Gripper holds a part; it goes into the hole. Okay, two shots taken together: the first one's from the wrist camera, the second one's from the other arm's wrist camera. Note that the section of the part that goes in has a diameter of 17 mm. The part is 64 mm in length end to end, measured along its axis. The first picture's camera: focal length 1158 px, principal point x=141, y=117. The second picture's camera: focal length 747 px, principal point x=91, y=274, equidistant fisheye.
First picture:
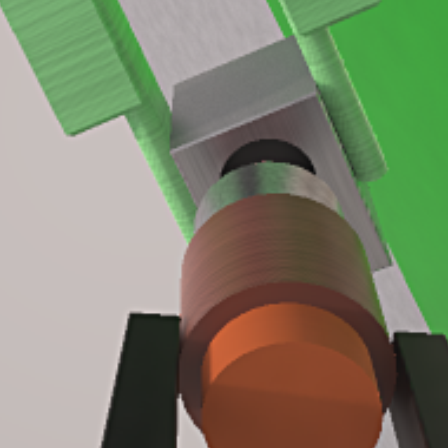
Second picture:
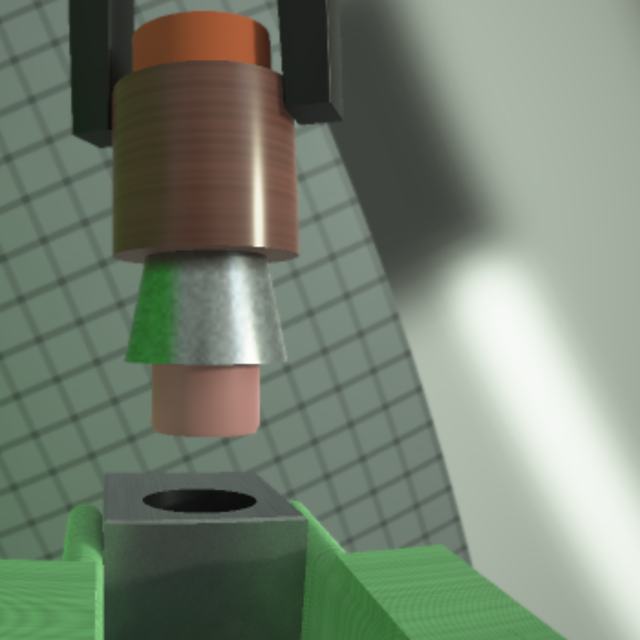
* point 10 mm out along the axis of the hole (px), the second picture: x=201, y=439
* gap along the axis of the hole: 11.7 mm
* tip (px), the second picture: x=205, y=430
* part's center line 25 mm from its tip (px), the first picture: x=273, y=270
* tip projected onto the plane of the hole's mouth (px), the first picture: x=262, y=176
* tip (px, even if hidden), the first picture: x=265, y=203
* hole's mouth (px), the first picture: x=268, y=183
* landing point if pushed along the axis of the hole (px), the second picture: x=203, y=502
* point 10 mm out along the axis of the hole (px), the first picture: x=271, y=206
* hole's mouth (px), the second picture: x=199, y=500
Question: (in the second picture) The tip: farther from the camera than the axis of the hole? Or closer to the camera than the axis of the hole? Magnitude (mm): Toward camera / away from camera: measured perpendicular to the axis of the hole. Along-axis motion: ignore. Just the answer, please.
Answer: 1.7 mm closer
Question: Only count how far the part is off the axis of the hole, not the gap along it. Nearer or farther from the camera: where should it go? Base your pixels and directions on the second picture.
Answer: farther
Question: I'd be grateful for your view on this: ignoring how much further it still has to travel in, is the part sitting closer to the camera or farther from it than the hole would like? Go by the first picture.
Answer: closer
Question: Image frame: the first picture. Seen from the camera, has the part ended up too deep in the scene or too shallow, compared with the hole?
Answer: Too shallow
